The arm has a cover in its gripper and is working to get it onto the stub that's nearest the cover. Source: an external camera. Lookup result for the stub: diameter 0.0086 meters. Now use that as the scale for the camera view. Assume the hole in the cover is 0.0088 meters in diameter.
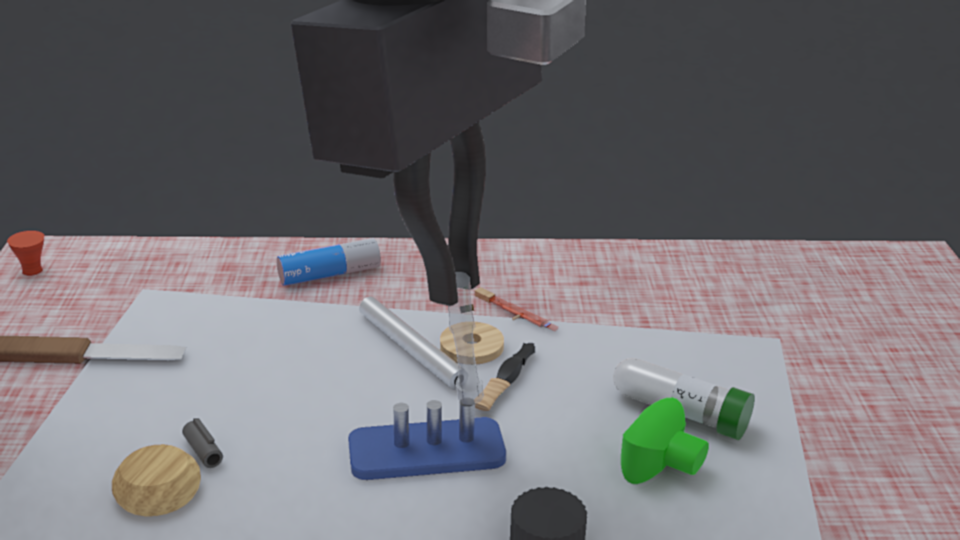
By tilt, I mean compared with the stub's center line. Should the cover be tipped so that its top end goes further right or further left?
right

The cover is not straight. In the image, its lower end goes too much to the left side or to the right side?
right

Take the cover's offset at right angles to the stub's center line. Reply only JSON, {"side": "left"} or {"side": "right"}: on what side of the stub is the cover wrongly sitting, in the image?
{"side": "right"}

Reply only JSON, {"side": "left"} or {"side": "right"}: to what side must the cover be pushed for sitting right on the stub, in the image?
{"side": "left"}

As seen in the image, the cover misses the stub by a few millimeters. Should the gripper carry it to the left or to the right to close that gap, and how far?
To the left, 2 mm

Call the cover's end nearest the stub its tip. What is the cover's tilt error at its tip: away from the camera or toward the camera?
The tip is off by 10° away from the camera.

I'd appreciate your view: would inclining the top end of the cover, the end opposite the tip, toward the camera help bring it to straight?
No
